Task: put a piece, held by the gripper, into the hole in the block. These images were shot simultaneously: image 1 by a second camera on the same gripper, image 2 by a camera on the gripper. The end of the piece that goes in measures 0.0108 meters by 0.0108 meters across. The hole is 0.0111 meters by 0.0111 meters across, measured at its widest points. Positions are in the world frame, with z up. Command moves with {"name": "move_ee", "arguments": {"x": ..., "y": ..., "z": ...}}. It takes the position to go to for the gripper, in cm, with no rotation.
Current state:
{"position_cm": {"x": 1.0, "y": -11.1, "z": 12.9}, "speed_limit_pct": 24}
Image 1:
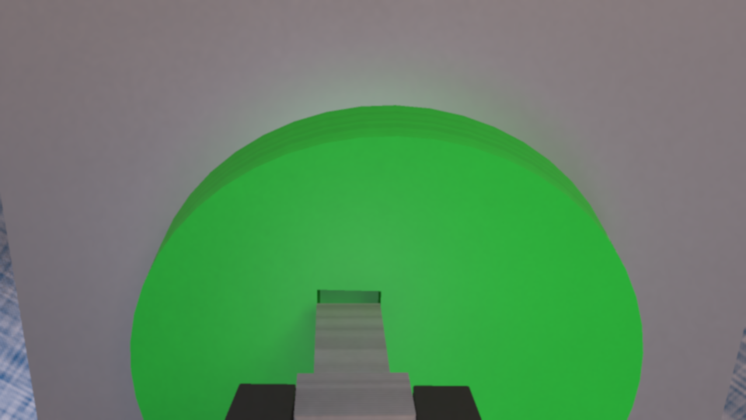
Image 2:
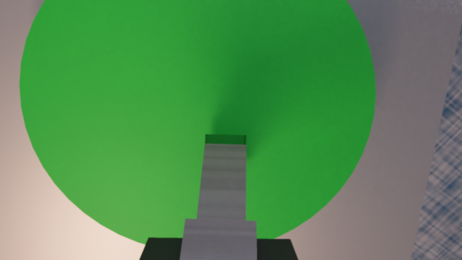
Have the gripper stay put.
{"name": "move_ee", "arguments": {"x": 1.0, "y": -11.1, "z": 12.9}}
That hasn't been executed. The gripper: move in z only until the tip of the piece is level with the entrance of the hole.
{"name": "move_ee", "arguments": {"x": 1.0, "y": -11.1, "z": 12.4}}
